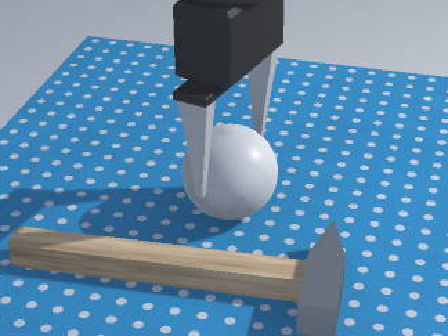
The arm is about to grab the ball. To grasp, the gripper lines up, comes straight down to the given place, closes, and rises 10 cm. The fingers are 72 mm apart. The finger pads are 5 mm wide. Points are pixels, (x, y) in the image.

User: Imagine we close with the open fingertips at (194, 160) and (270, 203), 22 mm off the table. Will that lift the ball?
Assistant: Yes
